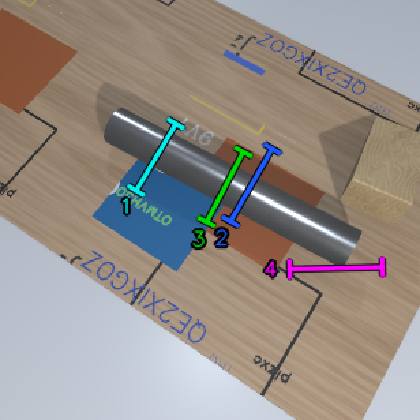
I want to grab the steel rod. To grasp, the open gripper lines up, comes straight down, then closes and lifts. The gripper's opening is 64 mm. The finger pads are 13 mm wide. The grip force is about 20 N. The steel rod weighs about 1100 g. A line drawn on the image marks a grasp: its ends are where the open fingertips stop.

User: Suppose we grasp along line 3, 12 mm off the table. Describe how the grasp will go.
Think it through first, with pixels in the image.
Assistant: Open fingertips: [206, 221] and [243, 151]
Way in: clear.
The fingers overlap it by 18 mm from their tips.
Width at the pads: 30 mm
Once gripped, the pads press on it about 5° from head-on.
Weight: about 1100 g
Center of mass: [227, 184], 1 mm horizontally from the middle of where it's gripped
The pads can hold that.
Answer: It's held firmly, and lifts cleanly.
